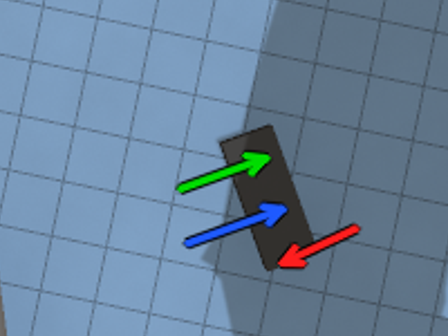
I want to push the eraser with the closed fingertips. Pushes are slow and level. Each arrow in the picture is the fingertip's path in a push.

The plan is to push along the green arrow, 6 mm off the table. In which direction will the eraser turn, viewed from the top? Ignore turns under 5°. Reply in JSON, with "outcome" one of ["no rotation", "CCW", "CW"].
{"outcome": "CW"}
